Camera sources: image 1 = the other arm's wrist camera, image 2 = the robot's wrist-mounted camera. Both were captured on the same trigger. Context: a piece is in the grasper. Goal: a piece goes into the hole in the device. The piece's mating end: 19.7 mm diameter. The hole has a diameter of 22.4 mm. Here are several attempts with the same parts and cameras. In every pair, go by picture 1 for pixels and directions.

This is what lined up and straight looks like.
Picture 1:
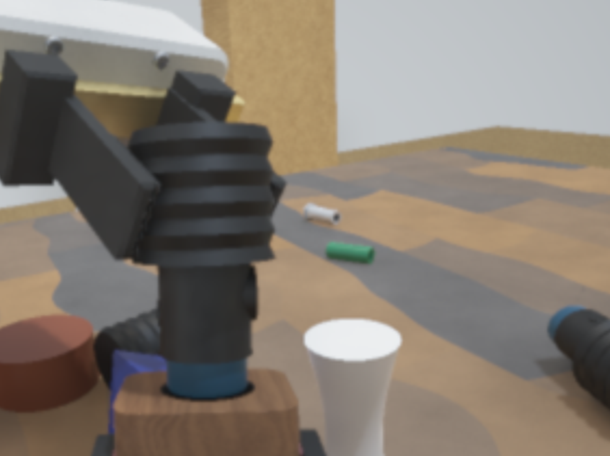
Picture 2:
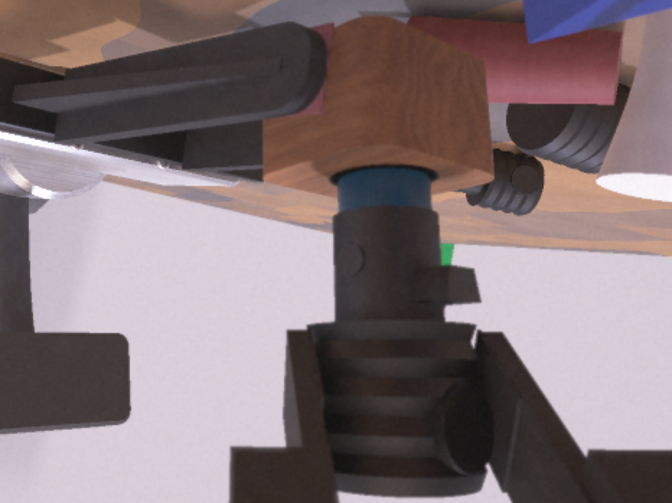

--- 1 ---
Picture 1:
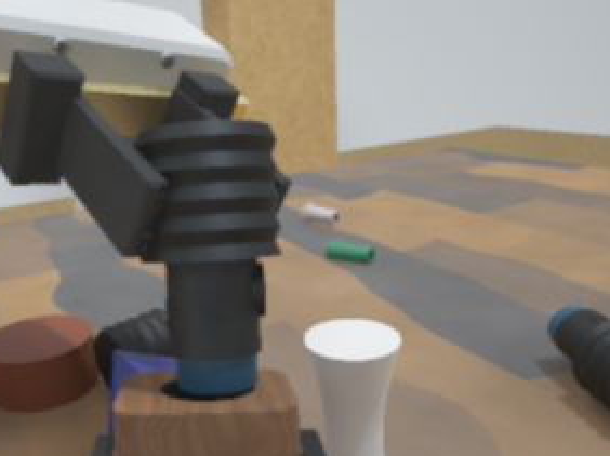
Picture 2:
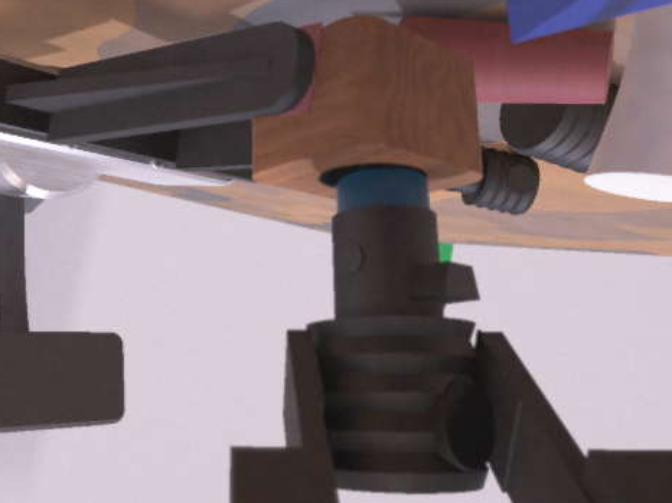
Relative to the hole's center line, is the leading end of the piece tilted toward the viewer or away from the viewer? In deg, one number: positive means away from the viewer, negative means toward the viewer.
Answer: -2

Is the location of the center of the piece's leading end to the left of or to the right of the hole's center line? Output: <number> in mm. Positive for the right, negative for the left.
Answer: 2

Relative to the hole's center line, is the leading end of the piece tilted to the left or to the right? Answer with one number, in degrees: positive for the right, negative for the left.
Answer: 1
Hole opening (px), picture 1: (207, 387)
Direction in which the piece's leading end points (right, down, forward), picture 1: [0.06, 1.00, 0.07]
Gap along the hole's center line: 1 mm

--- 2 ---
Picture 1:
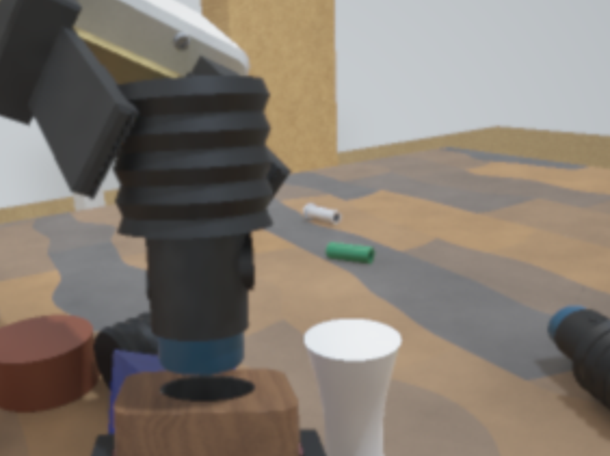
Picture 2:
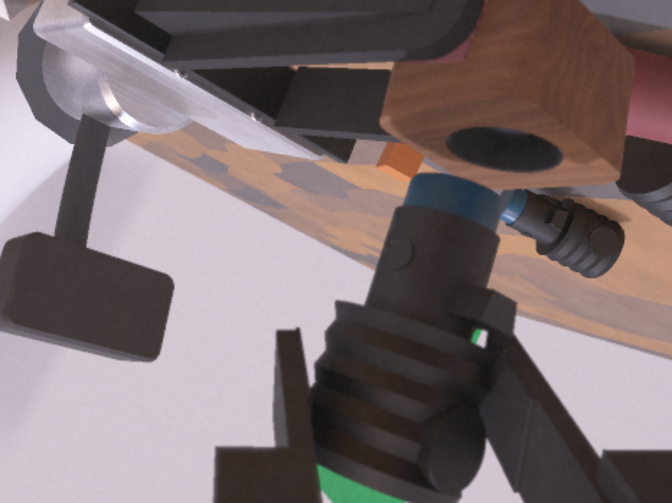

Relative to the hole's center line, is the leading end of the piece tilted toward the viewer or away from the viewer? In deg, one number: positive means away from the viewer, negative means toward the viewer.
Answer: 6

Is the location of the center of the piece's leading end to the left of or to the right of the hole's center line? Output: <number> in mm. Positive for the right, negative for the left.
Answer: -1

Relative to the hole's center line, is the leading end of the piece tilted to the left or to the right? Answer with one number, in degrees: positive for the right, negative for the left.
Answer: 1
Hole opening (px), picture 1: (207, 387)
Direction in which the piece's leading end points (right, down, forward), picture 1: [0.05, 0.98, 0.20]
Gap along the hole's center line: 9 mm

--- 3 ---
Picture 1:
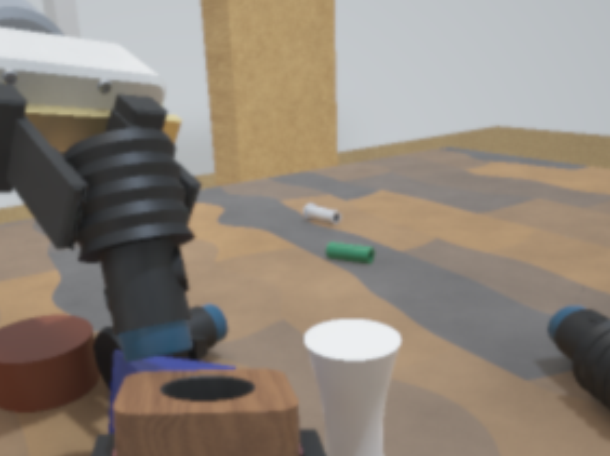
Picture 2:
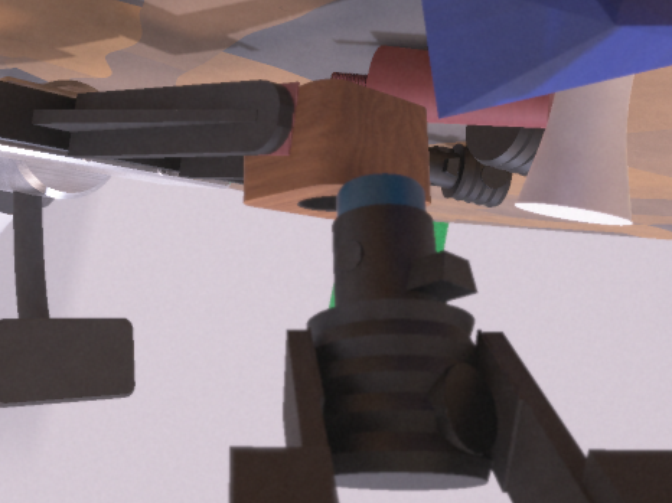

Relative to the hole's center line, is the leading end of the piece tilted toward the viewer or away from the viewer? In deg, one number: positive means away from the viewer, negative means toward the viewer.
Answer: -12

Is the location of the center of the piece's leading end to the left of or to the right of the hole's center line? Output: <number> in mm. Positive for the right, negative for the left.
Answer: -12

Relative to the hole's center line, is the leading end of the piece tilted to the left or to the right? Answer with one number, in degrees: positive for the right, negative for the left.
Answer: 10
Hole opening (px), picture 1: (207, 387)
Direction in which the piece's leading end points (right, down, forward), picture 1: [0.21, 0.97, -0.10]
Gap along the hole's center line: 3 mm

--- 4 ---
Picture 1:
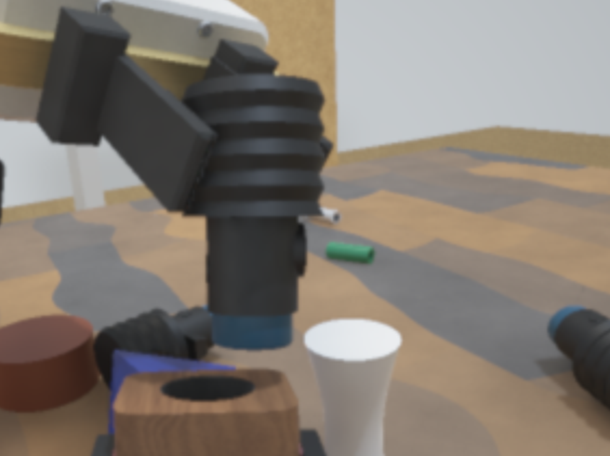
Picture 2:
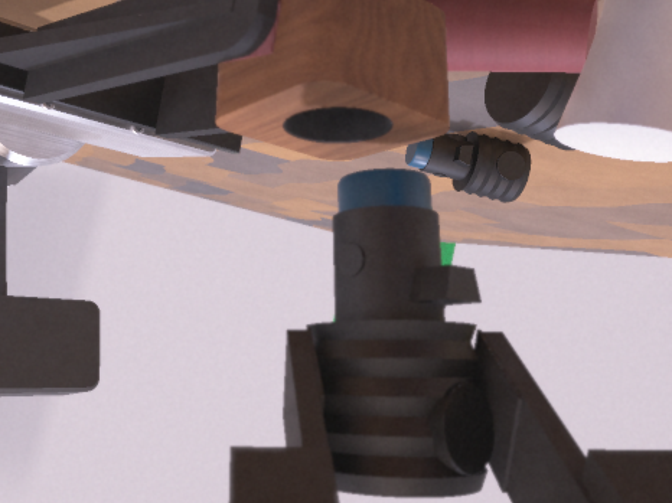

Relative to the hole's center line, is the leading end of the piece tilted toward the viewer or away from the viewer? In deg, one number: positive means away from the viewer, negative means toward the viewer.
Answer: -1

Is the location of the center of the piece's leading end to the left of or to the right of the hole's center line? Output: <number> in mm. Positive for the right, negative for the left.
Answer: 11

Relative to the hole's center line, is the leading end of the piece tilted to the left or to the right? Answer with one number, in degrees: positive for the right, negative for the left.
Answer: -1
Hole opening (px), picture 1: (207, 387)
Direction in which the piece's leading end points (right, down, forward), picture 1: [0.01, 1.00, 0.09]
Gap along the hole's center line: 10 mm
